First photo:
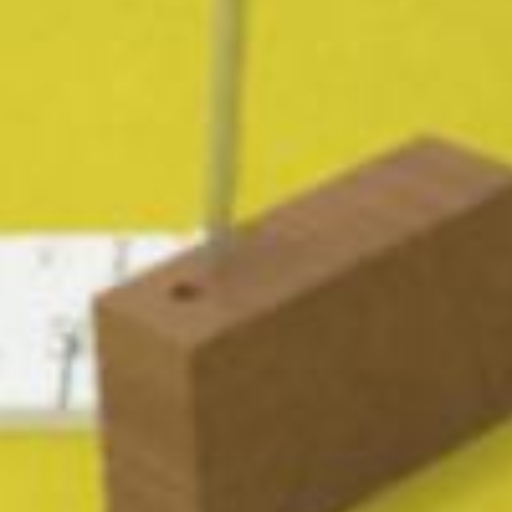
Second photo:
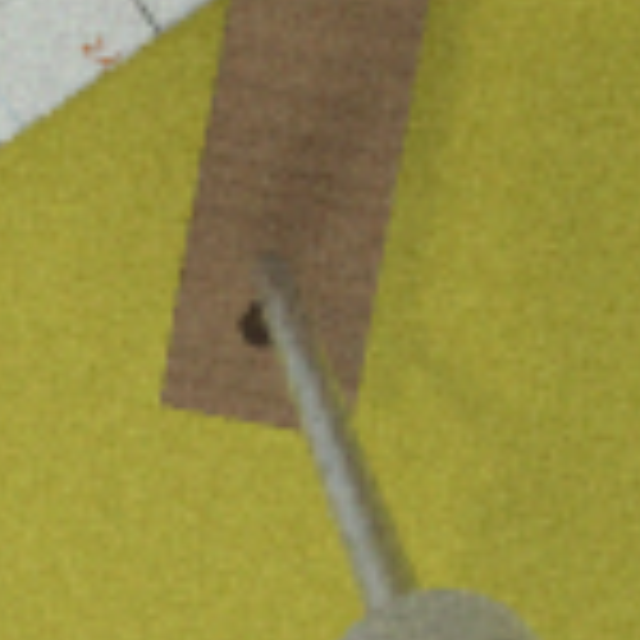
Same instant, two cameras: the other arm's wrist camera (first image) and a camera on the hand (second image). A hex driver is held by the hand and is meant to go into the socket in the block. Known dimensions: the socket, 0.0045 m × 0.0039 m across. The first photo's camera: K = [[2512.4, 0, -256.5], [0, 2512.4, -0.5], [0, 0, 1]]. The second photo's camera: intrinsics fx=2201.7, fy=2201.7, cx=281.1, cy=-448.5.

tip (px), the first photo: x=216, y=262
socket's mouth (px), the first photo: x=186, y=292
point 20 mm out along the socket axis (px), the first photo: x=178, y=140
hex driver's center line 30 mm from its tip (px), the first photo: x=228, y=43
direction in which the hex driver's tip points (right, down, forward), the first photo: [0.04, 0.87, 0.48]
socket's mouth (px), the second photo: x=263, y=325
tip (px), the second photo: x=269, y=271
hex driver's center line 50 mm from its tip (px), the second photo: x=364, y=524
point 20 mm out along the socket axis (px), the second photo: x=260, y=409
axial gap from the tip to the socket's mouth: 1.6 mm
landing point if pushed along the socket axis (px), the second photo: x=269, y=265
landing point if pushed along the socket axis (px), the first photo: x=217, y=274
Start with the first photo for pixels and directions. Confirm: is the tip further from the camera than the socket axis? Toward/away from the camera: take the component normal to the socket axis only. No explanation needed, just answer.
yes
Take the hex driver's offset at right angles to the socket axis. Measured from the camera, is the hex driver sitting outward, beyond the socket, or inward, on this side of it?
Outward
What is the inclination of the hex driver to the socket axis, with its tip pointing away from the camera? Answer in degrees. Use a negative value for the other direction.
+6
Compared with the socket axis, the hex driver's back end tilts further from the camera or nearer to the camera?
nearer
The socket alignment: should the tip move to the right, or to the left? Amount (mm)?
left, 3.6 mm
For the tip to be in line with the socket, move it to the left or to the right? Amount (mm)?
left, 3.6 mm
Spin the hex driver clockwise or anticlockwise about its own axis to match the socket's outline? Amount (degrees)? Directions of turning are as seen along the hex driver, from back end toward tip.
Hard to tell from this view: probably between 25° clockwise and 11° anticlockwise. I'd look again from closer, or from another side.
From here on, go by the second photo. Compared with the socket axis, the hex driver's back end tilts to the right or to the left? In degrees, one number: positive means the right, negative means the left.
+7
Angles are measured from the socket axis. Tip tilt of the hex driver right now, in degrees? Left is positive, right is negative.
+7°
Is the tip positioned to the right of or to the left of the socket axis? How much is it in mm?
right, 0.5 mm
